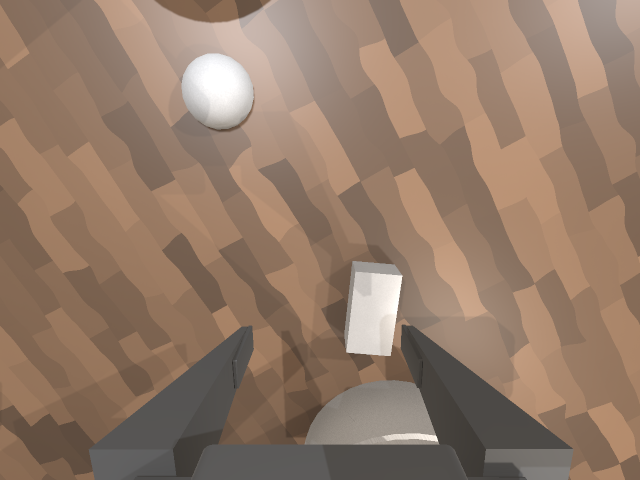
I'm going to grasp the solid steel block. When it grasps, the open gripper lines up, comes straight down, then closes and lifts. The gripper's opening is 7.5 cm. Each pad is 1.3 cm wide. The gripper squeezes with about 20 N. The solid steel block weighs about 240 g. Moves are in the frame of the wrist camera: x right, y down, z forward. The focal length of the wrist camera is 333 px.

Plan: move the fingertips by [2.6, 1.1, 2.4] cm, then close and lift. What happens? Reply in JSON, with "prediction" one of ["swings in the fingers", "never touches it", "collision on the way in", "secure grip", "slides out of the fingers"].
{"prediction": "never touches it"}

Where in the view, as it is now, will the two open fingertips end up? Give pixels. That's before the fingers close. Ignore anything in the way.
[305, 344] and [435, 343]

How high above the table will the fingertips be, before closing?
3.0 cm

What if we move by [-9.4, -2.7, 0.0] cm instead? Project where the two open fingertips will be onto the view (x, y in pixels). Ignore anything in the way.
[68, 284] and [214, 282]

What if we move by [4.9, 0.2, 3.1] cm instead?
[344, 325] and [470, 325]

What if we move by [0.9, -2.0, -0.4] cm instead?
[270, 299] and [421, 298]

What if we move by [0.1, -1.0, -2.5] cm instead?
[245, 330] and [418, 329]
